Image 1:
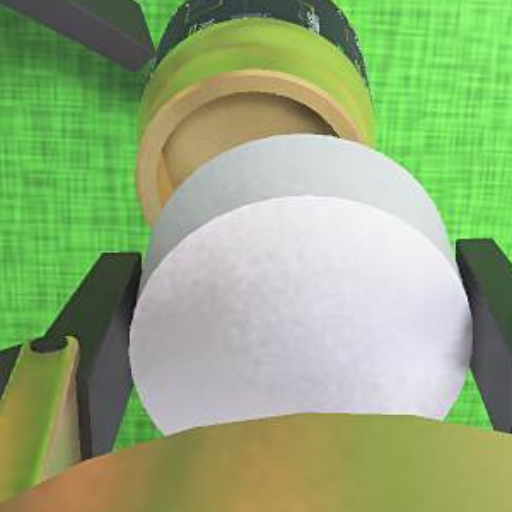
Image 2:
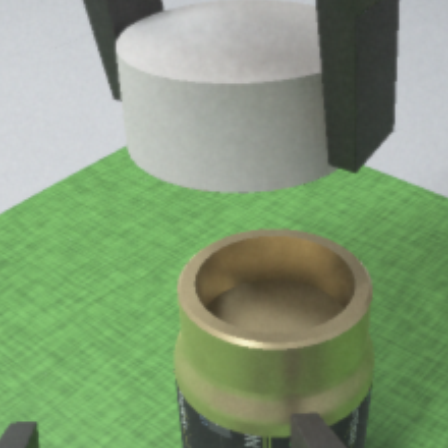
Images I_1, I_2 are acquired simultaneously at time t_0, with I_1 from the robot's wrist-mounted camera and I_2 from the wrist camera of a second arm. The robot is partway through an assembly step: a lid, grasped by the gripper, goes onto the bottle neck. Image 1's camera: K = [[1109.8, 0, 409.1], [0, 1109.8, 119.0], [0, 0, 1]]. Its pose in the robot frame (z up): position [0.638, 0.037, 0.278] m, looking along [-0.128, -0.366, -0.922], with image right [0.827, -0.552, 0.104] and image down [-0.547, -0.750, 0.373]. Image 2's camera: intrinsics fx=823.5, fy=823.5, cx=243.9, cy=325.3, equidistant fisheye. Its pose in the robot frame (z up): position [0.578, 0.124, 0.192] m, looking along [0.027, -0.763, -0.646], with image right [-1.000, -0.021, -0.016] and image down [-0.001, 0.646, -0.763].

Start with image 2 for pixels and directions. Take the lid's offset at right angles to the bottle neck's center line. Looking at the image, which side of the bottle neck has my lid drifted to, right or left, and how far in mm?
Left, 7.1 mm
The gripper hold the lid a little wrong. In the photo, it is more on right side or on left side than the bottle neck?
Left side
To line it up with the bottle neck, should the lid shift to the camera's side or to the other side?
the camera's side
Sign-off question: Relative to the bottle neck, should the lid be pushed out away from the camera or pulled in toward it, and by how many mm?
In toward the camera, 5.2 mm
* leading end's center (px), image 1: (300, 273)
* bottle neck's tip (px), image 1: (254, 182)
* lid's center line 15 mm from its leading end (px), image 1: (302, 319)
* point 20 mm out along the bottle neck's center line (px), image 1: (252, 227)
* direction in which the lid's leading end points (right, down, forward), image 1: [-0.12, -0.37, 0.92]
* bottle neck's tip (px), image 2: (275, 280)
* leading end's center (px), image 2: (243, 134)
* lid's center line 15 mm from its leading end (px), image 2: (242, 73)
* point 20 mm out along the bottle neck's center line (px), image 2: (275, 212)
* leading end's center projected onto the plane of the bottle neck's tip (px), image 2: (246, 268)
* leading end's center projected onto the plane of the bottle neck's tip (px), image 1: (297, 181)
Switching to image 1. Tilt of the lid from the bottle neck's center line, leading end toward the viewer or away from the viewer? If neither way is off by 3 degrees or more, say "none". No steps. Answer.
none
